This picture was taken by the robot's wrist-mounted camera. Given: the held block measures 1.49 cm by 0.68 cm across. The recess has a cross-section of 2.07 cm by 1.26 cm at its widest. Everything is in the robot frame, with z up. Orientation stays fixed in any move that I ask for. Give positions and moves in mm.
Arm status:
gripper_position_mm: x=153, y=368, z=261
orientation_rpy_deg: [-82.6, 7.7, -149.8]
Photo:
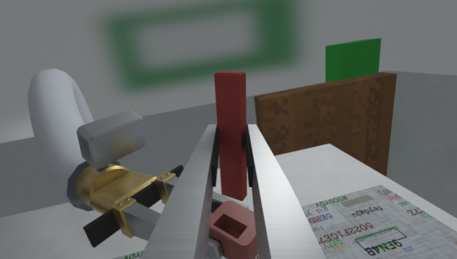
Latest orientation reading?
[-82.6, 7.7, -149.8]
